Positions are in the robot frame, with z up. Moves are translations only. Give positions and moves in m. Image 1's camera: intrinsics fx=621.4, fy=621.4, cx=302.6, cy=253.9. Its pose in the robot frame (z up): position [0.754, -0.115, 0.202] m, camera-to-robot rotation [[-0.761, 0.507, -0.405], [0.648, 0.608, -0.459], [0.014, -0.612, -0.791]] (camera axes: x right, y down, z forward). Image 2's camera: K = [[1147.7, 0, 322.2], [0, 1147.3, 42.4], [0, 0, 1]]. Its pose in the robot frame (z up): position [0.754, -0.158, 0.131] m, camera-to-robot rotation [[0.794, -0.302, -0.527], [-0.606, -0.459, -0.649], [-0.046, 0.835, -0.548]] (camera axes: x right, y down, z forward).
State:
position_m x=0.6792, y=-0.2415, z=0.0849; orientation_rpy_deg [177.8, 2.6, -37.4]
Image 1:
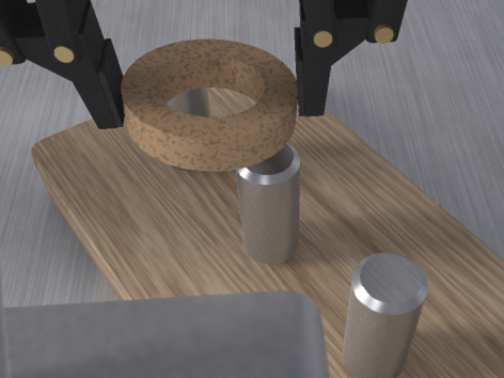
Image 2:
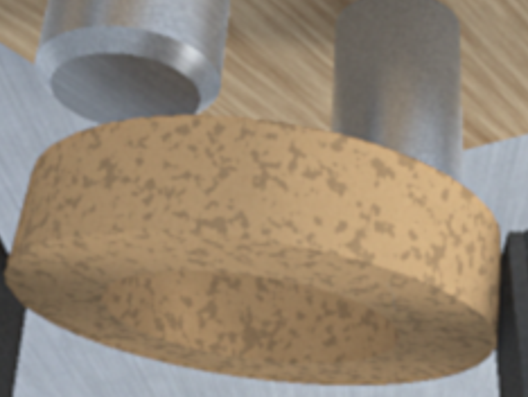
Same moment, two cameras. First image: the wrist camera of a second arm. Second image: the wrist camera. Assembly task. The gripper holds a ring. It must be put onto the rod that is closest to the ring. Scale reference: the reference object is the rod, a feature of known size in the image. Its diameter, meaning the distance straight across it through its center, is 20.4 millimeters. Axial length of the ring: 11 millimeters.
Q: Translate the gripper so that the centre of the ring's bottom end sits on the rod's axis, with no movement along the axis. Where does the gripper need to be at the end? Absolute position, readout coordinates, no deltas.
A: x=0.6694, y=-0.2280, z=0.0849
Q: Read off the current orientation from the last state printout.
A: [177.8, 2.6, -37.4]
